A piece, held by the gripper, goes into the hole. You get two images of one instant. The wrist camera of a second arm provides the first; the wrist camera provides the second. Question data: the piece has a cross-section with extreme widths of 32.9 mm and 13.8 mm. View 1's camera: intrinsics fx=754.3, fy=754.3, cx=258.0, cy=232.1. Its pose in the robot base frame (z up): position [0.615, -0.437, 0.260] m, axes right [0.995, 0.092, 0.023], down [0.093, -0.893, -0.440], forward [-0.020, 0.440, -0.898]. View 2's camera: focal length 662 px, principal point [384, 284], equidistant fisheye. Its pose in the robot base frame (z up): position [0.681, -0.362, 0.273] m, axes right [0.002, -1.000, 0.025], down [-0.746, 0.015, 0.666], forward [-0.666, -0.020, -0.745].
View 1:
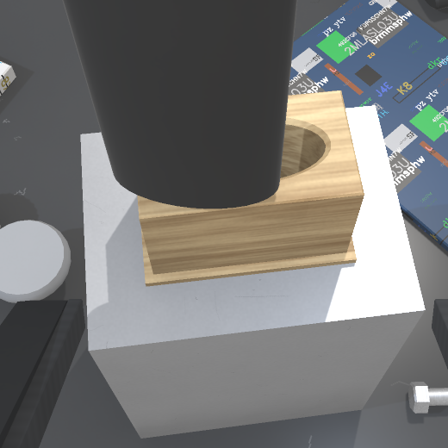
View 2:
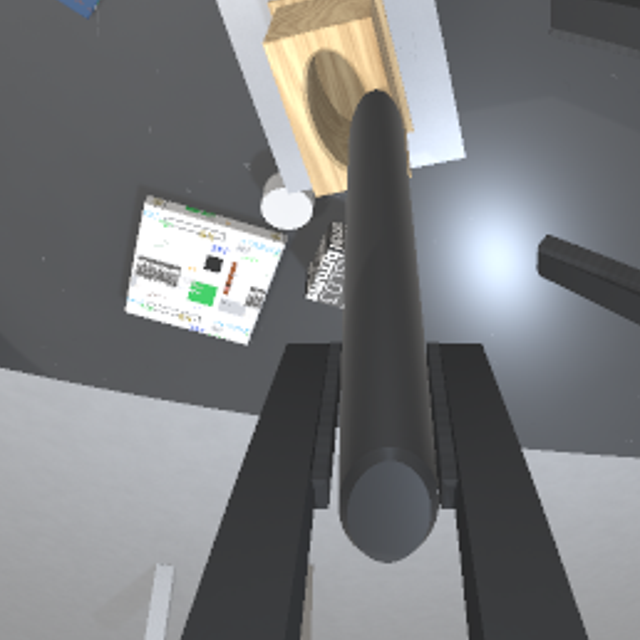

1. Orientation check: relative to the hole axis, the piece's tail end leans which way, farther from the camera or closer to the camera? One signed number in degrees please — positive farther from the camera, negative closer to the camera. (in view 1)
0

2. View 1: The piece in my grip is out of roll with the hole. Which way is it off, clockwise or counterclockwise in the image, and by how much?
Clockwise, by 13°.

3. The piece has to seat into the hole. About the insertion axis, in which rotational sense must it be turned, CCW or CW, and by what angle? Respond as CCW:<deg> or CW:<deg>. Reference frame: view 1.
CCW:13

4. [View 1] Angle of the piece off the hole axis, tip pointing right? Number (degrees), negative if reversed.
0

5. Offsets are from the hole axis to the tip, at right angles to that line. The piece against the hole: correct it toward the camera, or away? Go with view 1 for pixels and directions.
away

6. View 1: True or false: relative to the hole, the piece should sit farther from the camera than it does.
True
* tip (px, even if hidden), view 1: [196, 180]
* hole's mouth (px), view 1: [244, 150]
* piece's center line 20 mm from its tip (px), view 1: [190, 122]
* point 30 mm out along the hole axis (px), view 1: [246, 54]
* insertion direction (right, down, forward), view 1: [-0.02, 0.44, 0.90]
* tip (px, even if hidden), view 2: [376, 146]
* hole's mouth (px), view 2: [340, 113]
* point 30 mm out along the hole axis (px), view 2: [336, 180]
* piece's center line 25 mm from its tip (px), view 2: [378, 203]
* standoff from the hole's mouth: 0.0012 m
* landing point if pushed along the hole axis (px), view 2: [376, 144]
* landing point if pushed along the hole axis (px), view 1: [196, 183]
